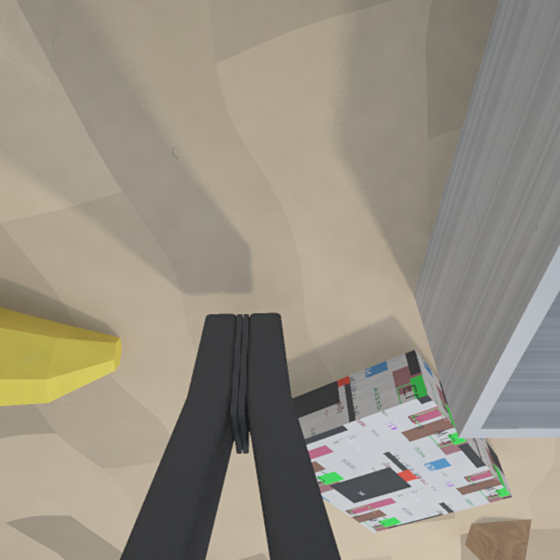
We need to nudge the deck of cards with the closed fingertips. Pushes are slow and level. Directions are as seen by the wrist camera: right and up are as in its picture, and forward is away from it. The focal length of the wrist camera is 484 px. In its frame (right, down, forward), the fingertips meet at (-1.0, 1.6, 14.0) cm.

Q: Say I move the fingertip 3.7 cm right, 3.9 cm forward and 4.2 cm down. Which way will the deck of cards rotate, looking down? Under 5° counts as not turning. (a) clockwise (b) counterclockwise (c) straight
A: c
